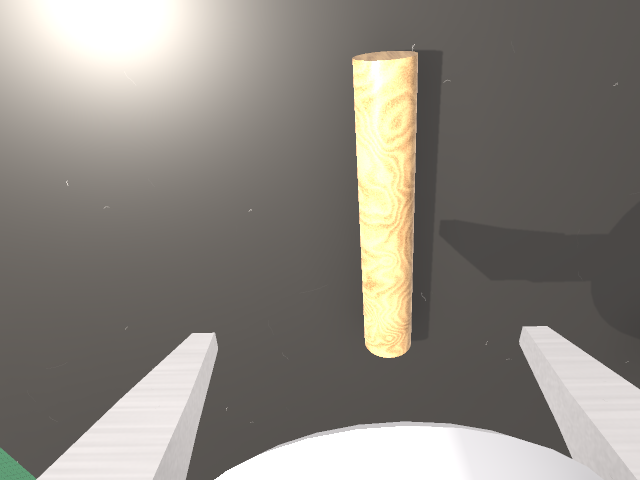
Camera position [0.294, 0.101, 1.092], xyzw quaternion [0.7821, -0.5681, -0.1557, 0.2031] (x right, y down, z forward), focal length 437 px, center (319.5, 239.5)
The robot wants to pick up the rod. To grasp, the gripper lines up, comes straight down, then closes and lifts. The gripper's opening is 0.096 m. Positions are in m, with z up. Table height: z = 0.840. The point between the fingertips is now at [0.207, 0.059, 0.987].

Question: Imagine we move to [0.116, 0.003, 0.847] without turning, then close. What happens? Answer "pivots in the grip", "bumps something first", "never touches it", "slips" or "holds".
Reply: holds

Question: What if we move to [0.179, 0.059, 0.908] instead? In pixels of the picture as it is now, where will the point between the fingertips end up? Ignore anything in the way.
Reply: [334, 270]

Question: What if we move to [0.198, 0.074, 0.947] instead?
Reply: [316, 275]

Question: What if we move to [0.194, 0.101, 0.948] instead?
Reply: [247, 269]
